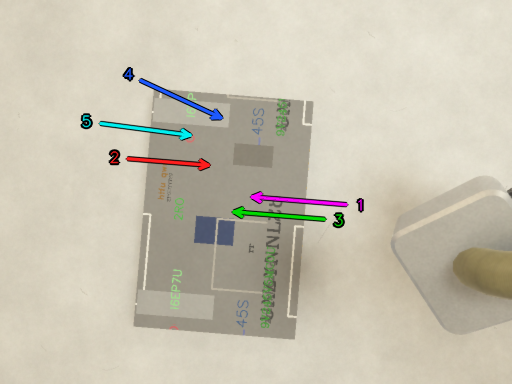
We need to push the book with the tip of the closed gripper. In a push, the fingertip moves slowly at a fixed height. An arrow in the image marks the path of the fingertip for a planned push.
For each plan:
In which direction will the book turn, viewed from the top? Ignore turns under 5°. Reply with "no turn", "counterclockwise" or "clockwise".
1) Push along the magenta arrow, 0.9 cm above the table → counterclockwise
